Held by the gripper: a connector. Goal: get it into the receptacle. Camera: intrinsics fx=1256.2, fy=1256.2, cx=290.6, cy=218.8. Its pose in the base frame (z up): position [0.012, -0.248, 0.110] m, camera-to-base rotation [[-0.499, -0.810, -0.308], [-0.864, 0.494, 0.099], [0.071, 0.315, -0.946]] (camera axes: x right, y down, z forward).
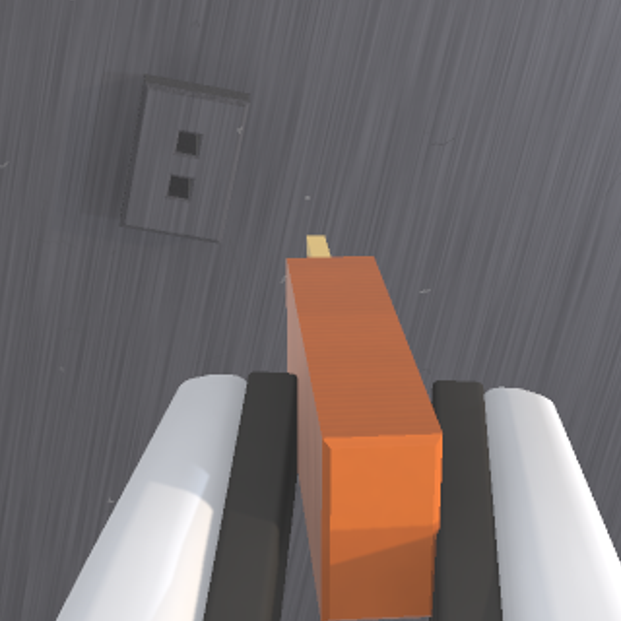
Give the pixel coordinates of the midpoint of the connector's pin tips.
(315, 272)
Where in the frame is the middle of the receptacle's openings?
(183, 166)
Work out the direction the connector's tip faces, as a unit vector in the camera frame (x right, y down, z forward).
[-0.07, -0.32, 0.95]
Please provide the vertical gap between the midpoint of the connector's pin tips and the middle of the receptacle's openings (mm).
22.9
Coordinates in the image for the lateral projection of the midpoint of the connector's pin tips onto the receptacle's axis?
(179, 274)
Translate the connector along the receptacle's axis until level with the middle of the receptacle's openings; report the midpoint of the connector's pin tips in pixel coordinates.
(288, 165)
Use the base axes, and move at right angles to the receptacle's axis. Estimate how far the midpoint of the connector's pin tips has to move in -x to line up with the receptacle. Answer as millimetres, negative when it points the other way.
-4.0
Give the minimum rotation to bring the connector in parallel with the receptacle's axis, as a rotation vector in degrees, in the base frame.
[0, 0, 0]
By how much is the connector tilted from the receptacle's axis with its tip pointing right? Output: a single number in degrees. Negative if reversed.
0
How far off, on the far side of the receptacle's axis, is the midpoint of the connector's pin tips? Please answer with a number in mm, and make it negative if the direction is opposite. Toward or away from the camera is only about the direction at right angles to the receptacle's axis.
+0.8
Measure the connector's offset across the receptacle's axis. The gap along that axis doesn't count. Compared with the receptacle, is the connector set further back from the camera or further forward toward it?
Further back
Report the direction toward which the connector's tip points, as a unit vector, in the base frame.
[0.00, 0.00, -1.00]
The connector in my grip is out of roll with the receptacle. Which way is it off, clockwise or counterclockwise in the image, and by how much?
Counterclockwise, by 12°.
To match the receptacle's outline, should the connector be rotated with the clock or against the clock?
with
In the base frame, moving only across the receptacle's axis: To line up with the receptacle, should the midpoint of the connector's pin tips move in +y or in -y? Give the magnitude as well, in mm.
6.8 mm +y
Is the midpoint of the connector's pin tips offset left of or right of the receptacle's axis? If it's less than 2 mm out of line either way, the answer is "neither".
right
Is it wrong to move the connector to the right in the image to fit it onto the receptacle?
Yes
